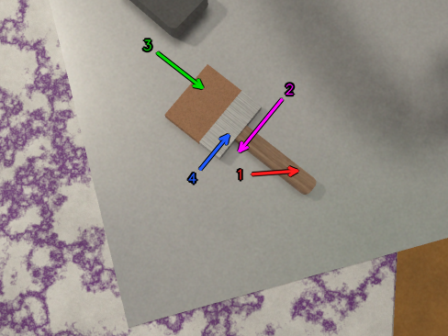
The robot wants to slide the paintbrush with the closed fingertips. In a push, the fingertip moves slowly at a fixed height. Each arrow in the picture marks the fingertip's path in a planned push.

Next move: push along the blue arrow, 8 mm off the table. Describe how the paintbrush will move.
It slides along with almost no turn.
